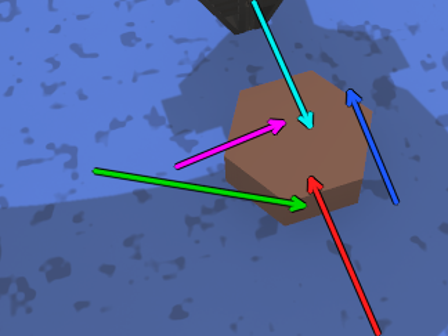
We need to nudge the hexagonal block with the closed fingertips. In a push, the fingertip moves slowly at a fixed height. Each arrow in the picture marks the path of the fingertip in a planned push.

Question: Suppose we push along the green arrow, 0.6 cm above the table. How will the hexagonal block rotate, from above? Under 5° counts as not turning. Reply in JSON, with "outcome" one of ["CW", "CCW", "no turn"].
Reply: {"outcome": "CCW"}
